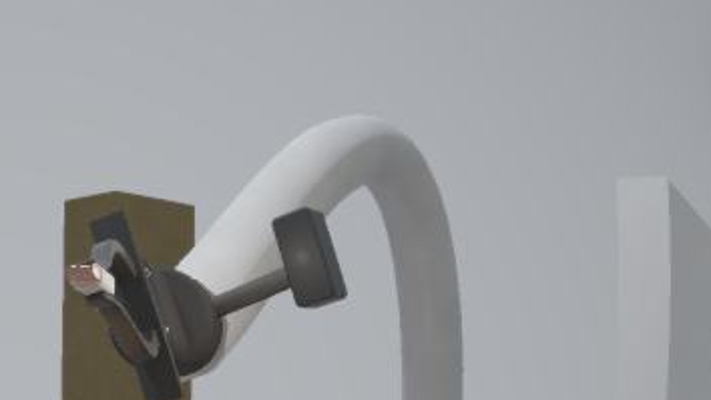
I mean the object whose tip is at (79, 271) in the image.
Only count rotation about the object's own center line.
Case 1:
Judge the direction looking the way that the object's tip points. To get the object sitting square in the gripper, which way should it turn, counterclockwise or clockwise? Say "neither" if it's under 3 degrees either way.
Clockwise

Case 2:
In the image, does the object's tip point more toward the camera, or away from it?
Toward
